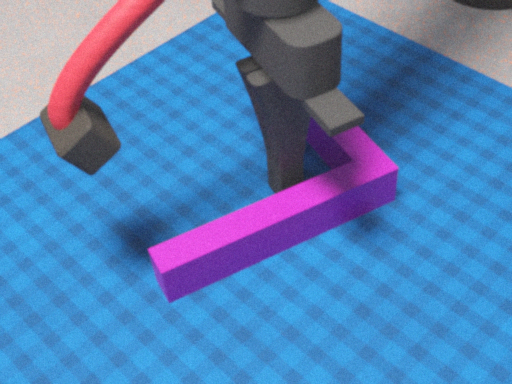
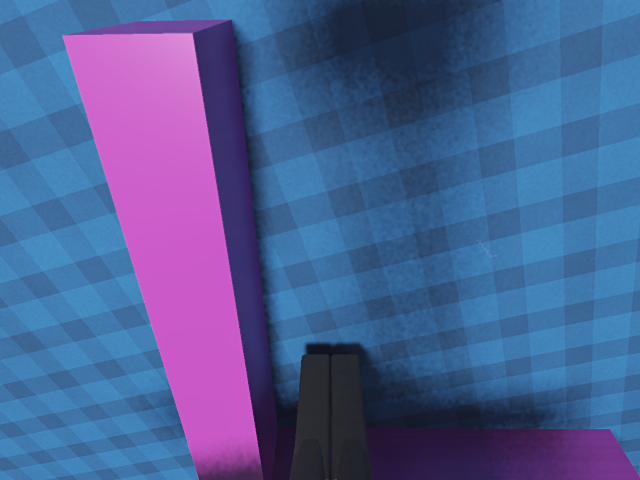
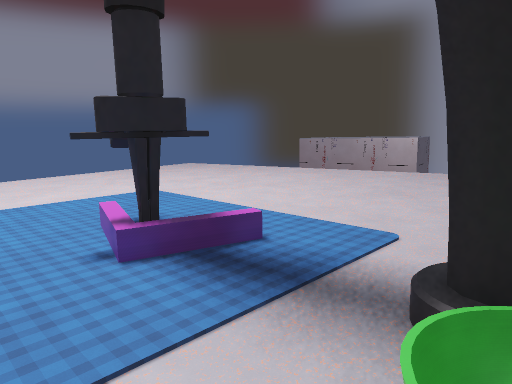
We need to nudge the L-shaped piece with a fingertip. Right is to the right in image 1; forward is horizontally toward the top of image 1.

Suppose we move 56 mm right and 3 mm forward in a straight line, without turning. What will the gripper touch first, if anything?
The L-shaped piece
